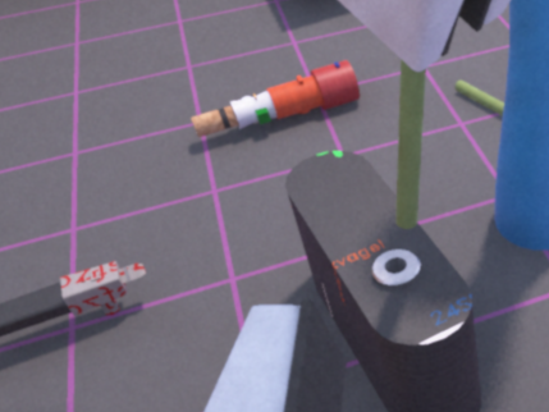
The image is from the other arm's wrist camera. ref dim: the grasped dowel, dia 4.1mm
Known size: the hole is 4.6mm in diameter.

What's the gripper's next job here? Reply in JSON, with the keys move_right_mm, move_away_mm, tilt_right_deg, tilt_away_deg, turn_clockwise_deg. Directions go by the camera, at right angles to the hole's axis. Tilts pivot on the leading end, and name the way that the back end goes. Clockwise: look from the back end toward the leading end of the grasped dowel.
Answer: {"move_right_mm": -3.6, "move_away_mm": 1.5, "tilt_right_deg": -9, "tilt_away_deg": 1, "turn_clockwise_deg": 0}
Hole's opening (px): (395, 265)
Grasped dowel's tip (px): (406, 221)
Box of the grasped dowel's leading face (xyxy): [395, 214, 417, 228]
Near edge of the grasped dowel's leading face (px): (407, 228)
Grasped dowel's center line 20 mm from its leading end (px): (410, 136)
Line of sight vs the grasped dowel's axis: 48°
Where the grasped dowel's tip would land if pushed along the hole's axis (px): (414, 267)
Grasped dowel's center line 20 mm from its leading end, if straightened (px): (392, 137)
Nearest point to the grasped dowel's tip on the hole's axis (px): (386, 219)
